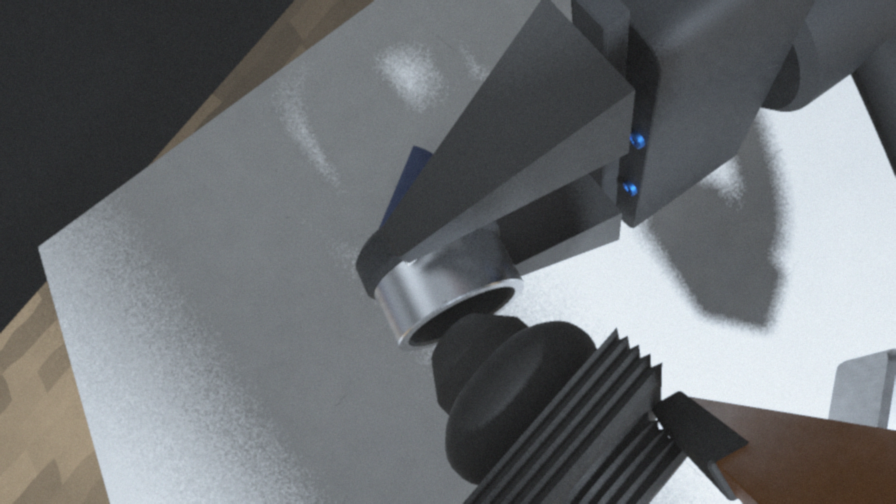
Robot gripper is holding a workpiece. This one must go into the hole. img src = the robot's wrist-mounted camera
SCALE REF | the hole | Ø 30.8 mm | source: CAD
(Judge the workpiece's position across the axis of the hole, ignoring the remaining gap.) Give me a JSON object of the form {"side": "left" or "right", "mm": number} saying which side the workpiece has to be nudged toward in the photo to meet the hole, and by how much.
{"side": "right", "mm": 4}
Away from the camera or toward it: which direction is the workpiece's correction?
Away from the camera.
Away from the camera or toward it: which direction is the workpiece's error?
Toward the camera.
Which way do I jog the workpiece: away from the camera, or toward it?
away
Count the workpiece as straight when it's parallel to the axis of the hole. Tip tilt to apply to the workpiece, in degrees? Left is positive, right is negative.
-19°
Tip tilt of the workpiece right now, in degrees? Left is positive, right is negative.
+19°
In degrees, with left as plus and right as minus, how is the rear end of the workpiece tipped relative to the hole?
-19°
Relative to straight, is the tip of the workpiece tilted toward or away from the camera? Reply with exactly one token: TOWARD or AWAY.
AWAY
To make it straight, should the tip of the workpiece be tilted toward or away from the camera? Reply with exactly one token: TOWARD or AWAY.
TOWARD
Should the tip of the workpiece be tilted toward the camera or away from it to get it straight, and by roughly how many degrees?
Toward the camera, 11°
